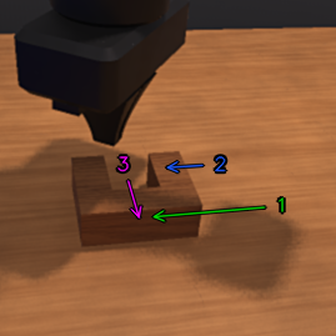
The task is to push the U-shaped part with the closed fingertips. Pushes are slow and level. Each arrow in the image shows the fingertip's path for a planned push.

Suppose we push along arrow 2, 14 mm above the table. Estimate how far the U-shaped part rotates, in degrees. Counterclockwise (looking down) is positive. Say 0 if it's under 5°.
16
